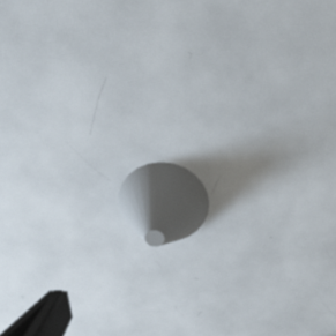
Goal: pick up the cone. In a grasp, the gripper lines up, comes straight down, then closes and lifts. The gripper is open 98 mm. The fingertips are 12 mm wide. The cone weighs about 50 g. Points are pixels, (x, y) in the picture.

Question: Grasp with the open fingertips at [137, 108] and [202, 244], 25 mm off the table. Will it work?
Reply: No.
